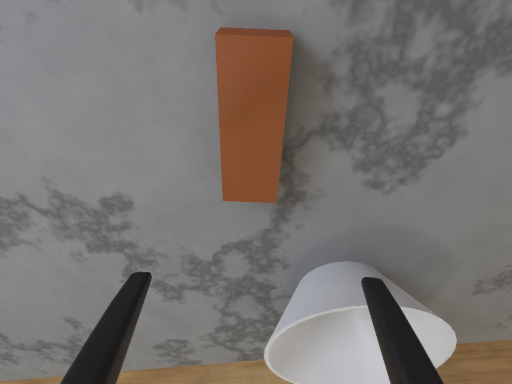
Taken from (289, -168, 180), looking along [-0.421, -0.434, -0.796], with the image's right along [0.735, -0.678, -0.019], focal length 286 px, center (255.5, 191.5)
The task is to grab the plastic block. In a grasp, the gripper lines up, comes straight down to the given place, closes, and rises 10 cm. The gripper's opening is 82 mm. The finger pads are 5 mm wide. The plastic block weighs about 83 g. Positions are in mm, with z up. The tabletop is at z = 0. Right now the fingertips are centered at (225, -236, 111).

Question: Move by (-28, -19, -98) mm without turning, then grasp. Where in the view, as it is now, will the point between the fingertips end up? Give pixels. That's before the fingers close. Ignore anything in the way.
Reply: (248, 192)

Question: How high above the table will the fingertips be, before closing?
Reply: 13 mm

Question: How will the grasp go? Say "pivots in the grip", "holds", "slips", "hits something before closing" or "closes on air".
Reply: holds

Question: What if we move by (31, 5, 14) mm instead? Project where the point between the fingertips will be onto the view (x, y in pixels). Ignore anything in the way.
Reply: (321, 266)

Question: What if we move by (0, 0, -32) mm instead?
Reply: (257, 221)

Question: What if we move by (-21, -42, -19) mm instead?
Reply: (280, 298)

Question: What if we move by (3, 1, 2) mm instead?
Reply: (259, 276)

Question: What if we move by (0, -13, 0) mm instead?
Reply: (277, 291)

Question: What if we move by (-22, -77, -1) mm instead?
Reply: (323, 357)

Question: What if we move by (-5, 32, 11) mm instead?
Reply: (176, 264)

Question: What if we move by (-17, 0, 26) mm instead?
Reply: (217, 362)
